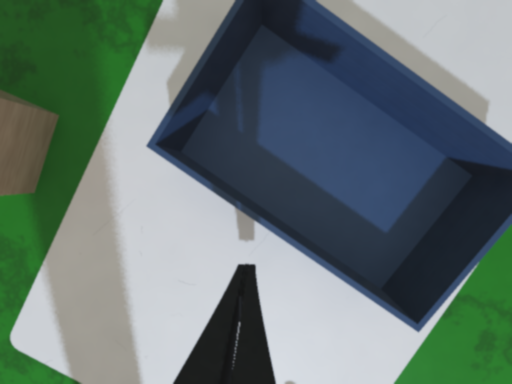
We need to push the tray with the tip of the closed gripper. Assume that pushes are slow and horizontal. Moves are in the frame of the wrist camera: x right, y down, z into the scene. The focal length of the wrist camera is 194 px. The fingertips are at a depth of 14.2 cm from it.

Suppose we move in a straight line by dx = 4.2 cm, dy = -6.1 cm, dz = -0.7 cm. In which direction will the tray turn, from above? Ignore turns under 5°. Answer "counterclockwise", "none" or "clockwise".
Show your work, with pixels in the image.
The push goes from [246, 273] to [306, 190].
In the image, it goes mostly up.
The center of mass is at [328, 162].
The push's line passes through the center of mass.
Pushing up, through the center of mass, slides it with almost no turn.
Answer: none

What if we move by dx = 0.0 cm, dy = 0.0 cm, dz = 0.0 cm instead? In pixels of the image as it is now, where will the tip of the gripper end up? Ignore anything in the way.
[246, 273]

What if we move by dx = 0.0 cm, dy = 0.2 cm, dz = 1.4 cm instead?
[247, 268]
